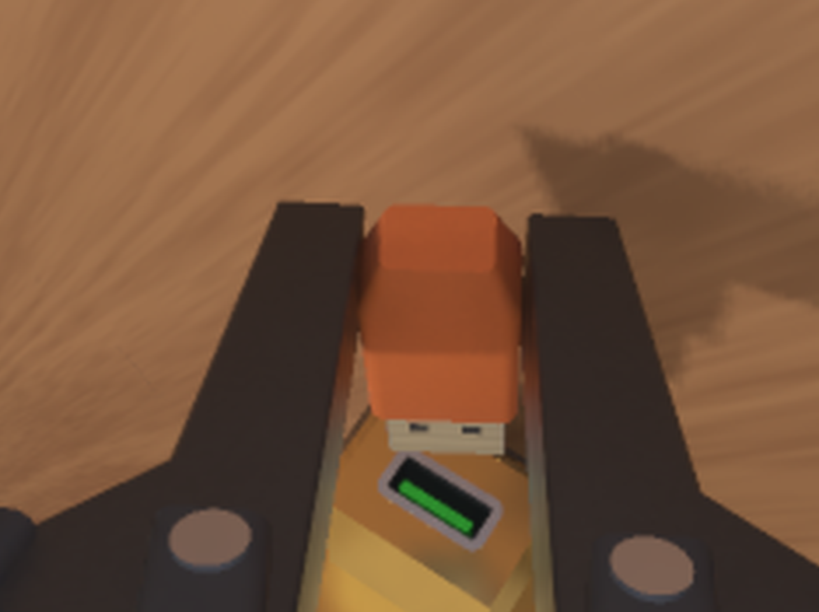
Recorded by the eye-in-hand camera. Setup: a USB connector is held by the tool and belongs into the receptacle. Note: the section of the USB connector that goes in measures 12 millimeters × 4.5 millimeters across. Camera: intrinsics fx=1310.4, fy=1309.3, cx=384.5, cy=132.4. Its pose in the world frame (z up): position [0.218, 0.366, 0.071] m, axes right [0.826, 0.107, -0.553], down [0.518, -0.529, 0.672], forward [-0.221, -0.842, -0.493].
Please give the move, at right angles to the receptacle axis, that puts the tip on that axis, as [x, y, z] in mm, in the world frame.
[-1.0, -0.1, -1.0]
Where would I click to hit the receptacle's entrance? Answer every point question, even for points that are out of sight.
(439, 497)
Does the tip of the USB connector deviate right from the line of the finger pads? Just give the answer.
yes
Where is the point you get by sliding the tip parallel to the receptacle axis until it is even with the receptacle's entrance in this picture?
(442, 508)
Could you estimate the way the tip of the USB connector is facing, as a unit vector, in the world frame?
[0.20, -0.98, 0.00]
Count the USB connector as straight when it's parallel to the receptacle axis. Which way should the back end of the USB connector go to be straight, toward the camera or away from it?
Toward the camera, by 1.8°.
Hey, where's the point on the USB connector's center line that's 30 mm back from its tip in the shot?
(440, 280)
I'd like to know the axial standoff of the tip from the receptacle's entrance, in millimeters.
21.5 mm
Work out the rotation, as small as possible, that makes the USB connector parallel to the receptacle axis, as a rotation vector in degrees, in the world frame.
[0, 0, -3]
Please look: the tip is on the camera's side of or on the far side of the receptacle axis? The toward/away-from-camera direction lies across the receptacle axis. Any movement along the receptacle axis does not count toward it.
camera's side
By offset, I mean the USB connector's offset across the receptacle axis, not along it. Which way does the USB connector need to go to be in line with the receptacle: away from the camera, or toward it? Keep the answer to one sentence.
It needs to go away from the camera.
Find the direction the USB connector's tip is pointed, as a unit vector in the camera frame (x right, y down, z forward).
[0.06, 0.62, 0.78]
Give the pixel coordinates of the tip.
(447, 433)
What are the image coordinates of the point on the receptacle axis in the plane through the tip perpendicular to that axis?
(444, 421)
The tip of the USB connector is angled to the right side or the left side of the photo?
It is angled to the right side.
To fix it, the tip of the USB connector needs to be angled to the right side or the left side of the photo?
It needs to be angled to the left side.
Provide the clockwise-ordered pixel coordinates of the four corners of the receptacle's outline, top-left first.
(407, 455), (494, 508), (473, 541), (385, 486)
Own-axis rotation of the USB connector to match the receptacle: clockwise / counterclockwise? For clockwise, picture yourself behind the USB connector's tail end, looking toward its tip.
clockwise
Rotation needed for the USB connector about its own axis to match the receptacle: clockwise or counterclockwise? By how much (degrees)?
clockwise, 29.7 deg
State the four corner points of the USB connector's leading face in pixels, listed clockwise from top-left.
(392, 412), (505, 416), (504, 455), (389, 451)
